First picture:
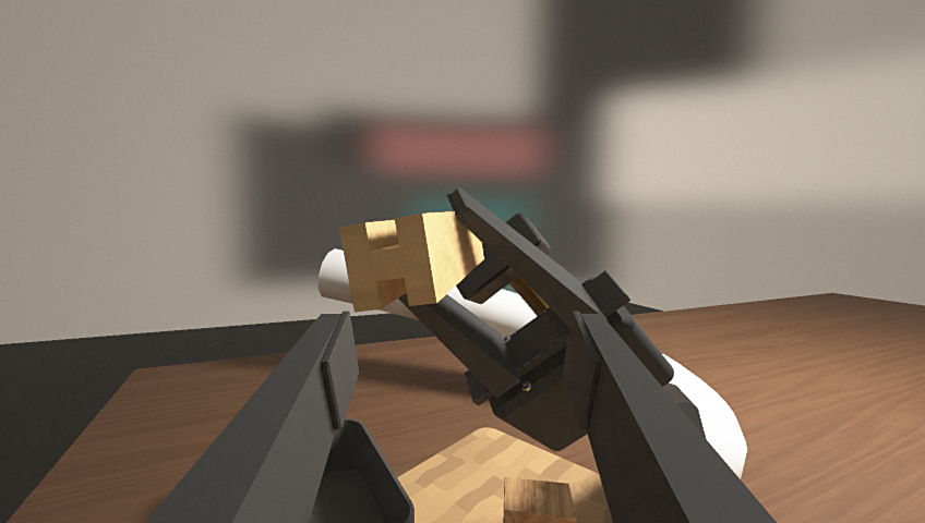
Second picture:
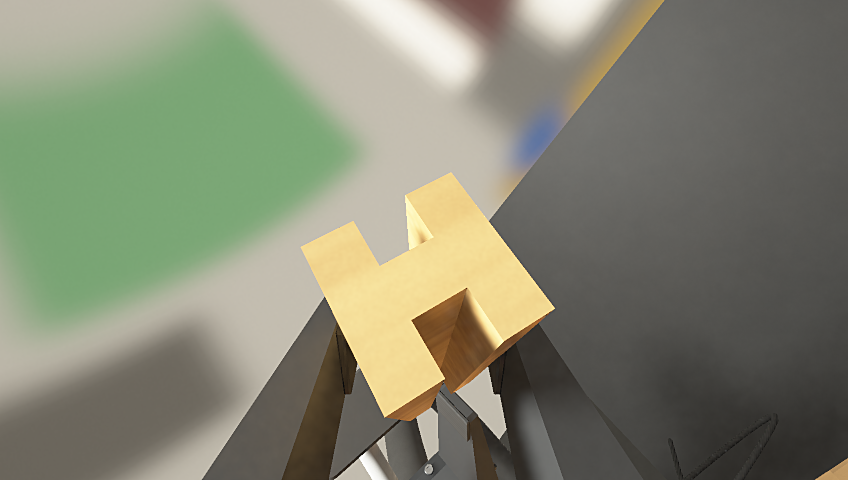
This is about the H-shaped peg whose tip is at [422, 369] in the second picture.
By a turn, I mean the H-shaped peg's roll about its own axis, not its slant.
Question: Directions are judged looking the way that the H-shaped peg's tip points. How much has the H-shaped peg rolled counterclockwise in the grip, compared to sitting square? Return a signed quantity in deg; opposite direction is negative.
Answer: 31
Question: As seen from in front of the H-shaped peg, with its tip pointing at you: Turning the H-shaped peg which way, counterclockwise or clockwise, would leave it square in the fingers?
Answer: counterclockwise
